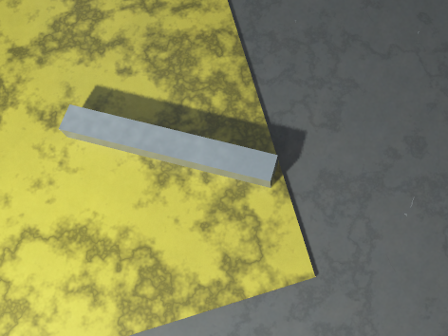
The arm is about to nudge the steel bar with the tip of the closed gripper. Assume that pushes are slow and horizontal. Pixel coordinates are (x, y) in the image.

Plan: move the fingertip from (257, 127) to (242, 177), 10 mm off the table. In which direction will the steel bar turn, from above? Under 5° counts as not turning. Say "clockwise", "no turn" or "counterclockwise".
clockwise
